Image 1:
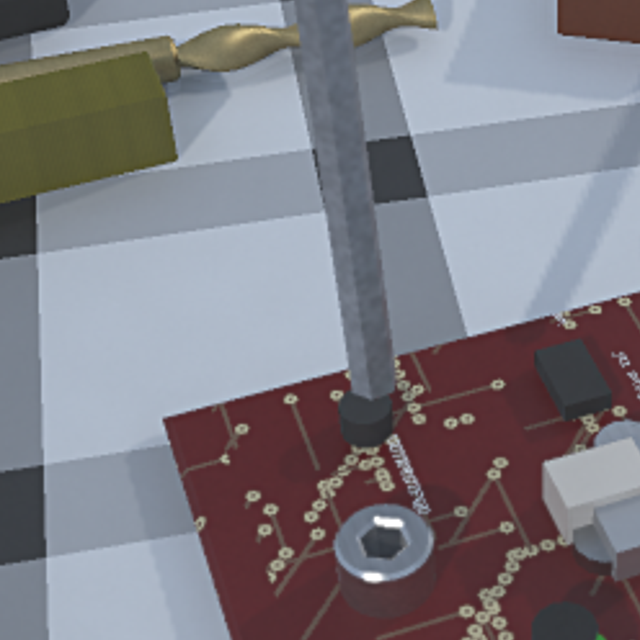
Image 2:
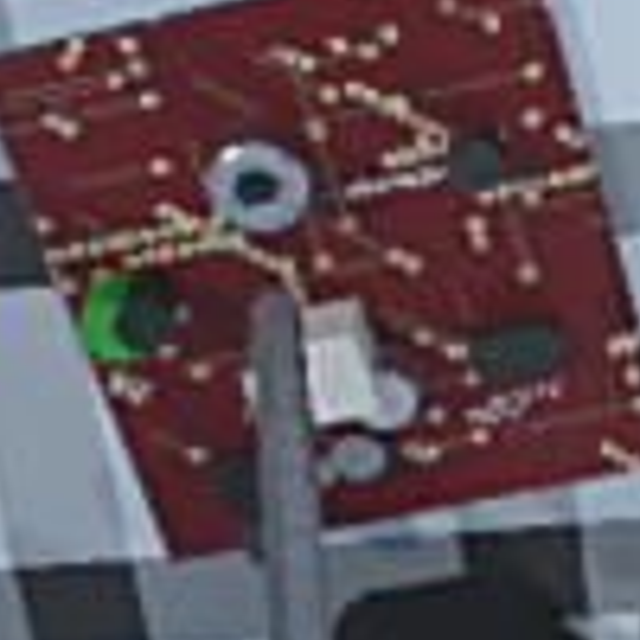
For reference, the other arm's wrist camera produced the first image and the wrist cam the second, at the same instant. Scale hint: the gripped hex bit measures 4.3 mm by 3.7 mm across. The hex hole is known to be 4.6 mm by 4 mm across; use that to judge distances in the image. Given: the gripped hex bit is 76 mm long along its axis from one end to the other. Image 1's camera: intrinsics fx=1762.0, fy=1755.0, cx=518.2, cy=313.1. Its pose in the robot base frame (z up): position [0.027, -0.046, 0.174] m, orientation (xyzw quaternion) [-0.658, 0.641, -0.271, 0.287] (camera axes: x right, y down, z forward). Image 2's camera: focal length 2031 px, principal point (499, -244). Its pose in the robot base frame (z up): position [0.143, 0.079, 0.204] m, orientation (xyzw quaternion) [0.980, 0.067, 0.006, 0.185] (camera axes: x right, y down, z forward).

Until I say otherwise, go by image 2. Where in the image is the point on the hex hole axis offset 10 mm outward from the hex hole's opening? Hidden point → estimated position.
(242, 255)
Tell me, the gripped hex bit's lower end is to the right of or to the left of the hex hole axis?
right
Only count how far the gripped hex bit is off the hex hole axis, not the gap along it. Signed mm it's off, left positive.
-3.7 mm
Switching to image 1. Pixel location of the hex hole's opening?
(383, 538)
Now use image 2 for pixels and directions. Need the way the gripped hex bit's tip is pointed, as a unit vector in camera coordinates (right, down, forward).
[-0.15, -0.32, 0.93]
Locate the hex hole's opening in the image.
(256, 191)
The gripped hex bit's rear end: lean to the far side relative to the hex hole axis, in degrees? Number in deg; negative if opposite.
-4
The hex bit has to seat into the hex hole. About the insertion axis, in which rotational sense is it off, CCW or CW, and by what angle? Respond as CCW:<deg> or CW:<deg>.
CW:24
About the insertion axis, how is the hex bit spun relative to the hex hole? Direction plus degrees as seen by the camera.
CW 24°
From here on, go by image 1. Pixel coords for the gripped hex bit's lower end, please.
(375, 387)
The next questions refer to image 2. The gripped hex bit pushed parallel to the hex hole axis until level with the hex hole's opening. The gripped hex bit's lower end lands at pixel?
(297, 195)
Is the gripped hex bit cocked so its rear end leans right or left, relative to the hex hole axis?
right
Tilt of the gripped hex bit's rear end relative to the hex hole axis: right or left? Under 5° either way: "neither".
right
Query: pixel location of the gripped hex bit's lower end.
(276, 308)
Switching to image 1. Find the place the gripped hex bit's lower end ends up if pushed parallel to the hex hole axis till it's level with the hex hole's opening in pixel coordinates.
(386, 508)
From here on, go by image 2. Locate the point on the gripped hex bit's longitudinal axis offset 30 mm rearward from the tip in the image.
(294, 554)
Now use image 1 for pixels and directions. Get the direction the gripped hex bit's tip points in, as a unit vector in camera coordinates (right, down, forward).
[0.06, 0.82, 0.57]
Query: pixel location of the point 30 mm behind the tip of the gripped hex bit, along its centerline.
(333, 88)
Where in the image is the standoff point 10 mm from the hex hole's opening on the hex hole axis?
(376, 468)
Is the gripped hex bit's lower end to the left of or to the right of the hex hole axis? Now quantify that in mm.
right, 0.6 mm
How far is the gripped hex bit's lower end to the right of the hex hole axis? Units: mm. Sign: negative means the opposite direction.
0.6
